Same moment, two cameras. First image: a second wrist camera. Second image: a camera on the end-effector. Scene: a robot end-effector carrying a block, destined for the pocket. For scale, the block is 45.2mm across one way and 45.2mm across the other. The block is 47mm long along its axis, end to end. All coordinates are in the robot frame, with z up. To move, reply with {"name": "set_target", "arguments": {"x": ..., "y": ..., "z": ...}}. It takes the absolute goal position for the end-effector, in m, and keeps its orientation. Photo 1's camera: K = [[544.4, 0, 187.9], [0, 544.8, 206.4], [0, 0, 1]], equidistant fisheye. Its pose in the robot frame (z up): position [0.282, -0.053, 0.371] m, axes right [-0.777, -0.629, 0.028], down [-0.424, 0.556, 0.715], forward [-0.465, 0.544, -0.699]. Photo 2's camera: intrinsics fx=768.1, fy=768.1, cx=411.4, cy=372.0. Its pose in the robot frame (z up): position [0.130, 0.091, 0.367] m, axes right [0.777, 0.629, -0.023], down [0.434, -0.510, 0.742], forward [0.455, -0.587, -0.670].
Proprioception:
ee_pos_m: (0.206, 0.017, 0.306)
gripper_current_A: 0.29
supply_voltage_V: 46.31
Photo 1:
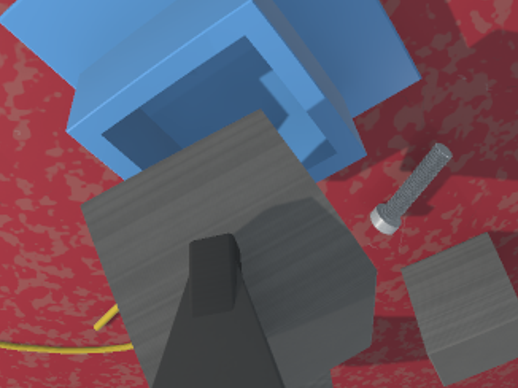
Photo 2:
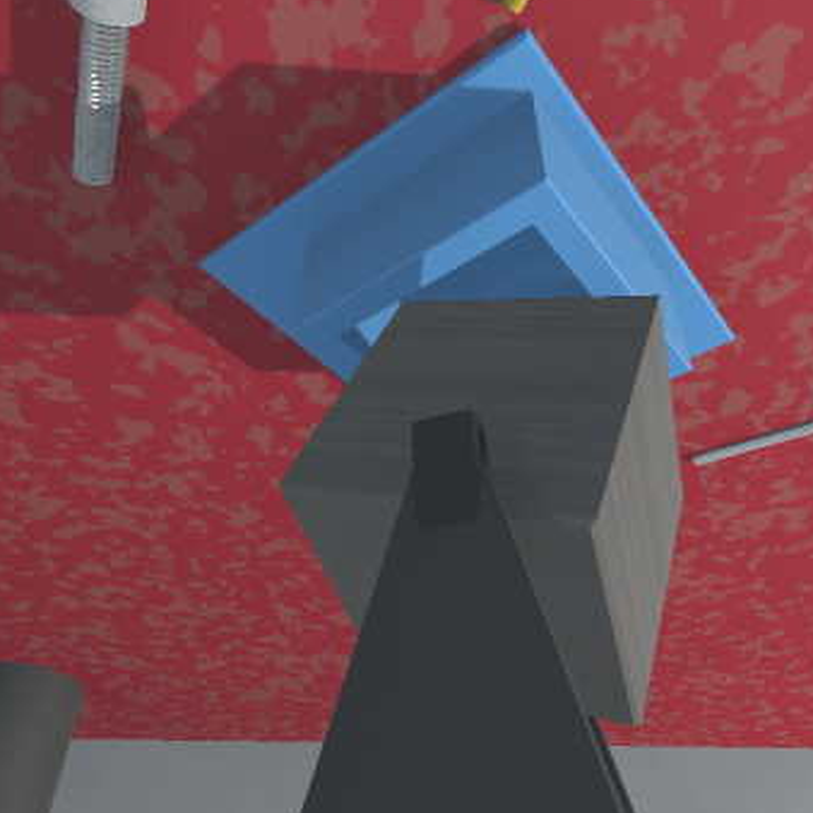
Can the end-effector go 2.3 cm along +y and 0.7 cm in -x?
{"name": "set_target", "arguments": {"x": 0.199, "y": 0.040, "z": 0.306}}

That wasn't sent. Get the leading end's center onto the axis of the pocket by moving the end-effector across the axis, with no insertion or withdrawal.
{"name": "set_target", "arguments": {"x": 0.204, "y": 0.007, "z": 0.306}}

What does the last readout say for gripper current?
0.29 A
